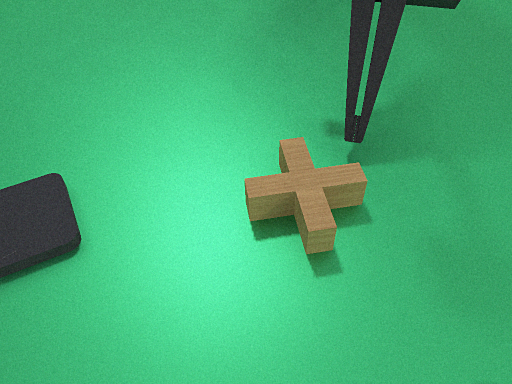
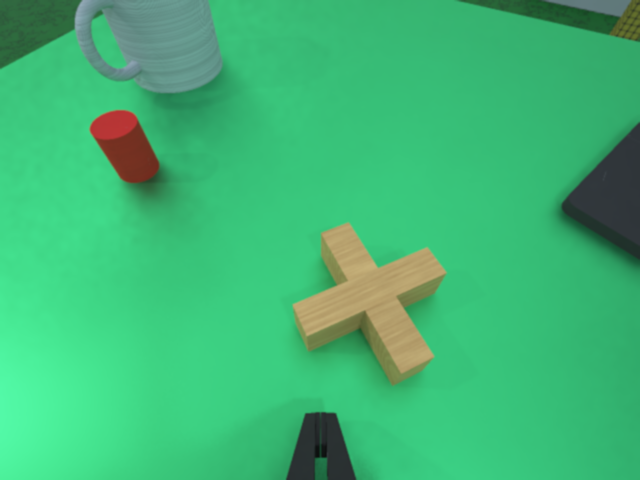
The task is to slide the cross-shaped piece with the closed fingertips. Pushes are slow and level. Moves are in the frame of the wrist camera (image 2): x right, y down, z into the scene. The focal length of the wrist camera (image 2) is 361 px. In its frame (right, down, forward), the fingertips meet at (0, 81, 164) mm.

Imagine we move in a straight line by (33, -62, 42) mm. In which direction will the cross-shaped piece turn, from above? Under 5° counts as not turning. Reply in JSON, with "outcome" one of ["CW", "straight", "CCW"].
{"outcome": "straight"}

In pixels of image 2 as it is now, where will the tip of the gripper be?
(378, 272)

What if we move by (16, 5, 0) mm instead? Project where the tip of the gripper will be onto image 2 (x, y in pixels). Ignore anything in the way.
(356, 428)

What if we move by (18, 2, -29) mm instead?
(370, 461)
